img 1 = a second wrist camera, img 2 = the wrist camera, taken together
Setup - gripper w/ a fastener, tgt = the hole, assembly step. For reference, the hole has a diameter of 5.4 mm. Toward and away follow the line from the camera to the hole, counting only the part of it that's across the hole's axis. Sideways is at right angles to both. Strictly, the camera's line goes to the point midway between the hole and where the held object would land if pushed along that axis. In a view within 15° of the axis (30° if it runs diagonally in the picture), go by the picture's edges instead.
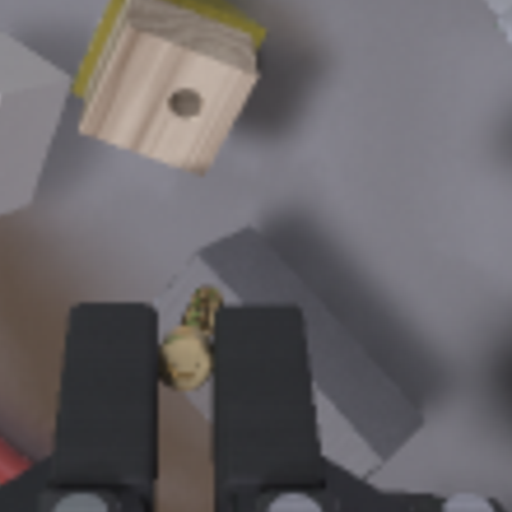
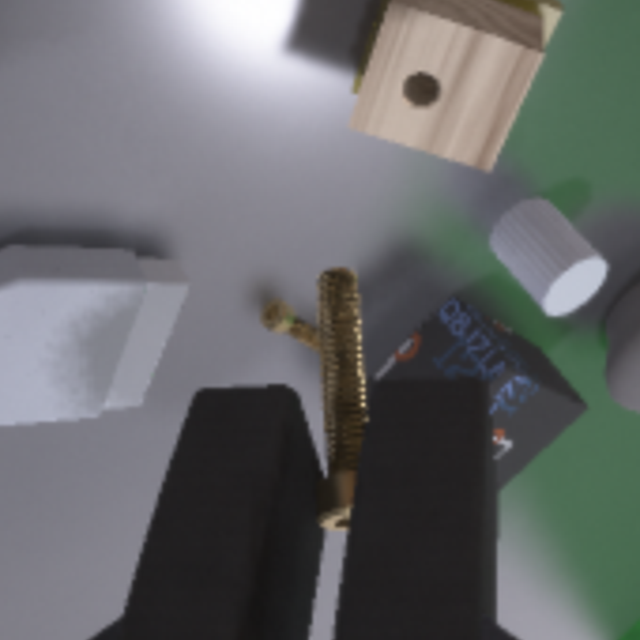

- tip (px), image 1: [207, 299]
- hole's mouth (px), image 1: [186, 105]
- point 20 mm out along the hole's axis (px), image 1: [187, 169]
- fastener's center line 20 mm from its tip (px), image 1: [187, 351]
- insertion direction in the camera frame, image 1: [-0.01, -0.71, 0.70]
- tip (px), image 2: [337, 277]
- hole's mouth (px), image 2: [420, 90]
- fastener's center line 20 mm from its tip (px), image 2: [349, 475]
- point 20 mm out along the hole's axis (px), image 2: [401, 155]
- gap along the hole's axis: 47.9 mm
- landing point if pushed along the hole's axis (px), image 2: [402, 79]
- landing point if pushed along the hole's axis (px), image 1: [201, 115]

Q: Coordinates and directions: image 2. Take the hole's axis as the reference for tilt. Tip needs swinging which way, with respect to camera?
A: Away from the camera.

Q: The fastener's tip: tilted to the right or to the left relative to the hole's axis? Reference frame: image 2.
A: left

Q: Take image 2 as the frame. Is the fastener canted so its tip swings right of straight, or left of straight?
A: Left
